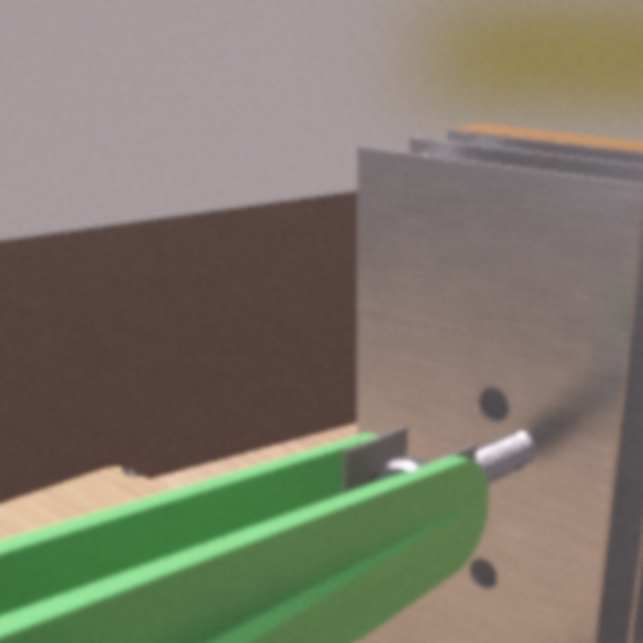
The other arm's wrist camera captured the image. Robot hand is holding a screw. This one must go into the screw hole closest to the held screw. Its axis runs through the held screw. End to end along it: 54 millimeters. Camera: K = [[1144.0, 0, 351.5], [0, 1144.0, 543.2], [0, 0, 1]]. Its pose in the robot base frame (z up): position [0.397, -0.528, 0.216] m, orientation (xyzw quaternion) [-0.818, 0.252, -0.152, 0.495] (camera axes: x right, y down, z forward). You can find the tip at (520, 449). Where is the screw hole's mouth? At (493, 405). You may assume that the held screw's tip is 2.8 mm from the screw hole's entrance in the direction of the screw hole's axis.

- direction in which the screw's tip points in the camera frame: [0.52, -0.25, 0.82]
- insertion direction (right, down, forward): [0.65, -0.35, 0.67]
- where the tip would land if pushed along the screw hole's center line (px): (527, 445)

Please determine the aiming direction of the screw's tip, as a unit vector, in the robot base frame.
[0.90, 0.40, -0.16]

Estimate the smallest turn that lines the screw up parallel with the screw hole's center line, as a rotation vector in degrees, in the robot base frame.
[2, -9, -9]

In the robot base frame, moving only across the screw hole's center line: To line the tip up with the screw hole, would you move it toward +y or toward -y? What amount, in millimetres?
9.3 mm +y

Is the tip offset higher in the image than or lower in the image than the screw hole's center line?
lower

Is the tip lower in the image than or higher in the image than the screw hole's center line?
lower

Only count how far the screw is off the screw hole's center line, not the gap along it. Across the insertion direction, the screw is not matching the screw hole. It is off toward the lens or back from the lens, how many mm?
Toward the lens, 3.4 mm.

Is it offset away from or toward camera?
Toward

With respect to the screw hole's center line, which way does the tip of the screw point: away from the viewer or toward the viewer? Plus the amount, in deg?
13 degrees away

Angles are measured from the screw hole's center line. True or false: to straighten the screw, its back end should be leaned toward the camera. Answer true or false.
false
